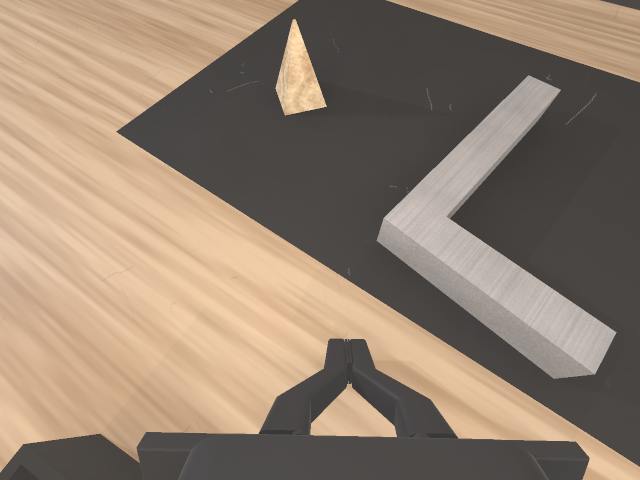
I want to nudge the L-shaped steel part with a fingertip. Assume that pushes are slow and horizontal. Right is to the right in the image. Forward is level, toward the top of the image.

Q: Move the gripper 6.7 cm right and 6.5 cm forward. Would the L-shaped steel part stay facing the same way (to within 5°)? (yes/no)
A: yes

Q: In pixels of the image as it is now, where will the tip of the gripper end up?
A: [461, 226]

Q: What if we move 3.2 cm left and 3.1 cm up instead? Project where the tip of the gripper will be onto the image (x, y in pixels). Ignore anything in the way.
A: [267, 336]

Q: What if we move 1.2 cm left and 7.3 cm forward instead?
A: [321, 216]

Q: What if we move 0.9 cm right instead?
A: [366, 349]

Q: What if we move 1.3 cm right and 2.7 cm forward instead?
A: [370, 293]
